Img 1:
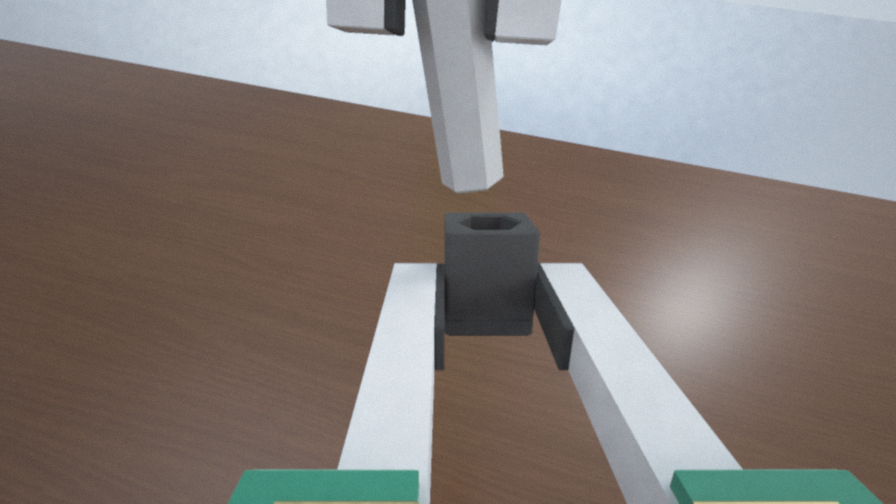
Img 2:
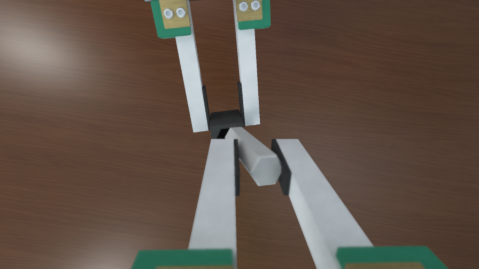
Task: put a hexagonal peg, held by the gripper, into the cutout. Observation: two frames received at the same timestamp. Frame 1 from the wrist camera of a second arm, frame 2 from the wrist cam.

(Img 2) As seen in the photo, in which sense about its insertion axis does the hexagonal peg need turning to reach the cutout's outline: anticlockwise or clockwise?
anticlockwise

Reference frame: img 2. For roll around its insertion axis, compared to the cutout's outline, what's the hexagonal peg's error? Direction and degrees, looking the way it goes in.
Clockwise 7°

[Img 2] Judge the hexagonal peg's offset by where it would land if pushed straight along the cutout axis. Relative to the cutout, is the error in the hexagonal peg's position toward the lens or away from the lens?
Toward the lens

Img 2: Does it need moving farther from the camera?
Yes.

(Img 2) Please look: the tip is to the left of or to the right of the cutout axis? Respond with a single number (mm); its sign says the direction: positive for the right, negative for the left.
6

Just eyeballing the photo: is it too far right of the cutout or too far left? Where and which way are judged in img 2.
It's too far right.

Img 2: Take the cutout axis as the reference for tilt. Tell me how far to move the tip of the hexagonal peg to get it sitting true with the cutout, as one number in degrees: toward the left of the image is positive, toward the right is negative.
-9°

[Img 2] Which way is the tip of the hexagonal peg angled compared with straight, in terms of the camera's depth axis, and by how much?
Away from the camera, 10°

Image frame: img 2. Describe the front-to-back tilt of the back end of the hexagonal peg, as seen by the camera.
Leaning toward the camera

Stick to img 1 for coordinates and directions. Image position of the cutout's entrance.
[488, 221]

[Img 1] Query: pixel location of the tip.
[472, 182]

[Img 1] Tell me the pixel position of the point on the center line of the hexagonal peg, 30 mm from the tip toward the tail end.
[457, 61]

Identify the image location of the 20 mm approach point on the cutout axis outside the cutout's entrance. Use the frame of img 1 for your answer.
[491, 151]

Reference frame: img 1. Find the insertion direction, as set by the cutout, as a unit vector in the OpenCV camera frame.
[0.00, 0.94, 0.33]

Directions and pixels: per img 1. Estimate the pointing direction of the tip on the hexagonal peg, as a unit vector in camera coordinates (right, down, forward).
[0.15, 0.86, 0.49]

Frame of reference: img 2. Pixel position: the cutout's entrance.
[228, 137]

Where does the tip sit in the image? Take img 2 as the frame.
[235, 136]

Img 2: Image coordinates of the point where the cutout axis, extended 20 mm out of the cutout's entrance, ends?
[230, 150]

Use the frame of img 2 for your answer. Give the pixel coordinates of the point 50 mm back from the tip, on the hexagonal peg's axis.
[257, 160]

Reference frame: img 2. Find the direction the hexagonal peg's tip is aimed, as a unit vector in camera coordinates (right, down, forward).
[-0.23, -0.23, 0.94]

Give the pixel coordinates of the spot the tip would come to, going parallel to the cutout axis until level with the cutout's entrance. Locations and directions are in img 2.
[234, 129]

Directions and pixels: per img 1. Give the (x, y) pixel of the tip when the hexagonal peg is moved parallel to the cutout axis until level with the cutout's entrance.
[471, 227]
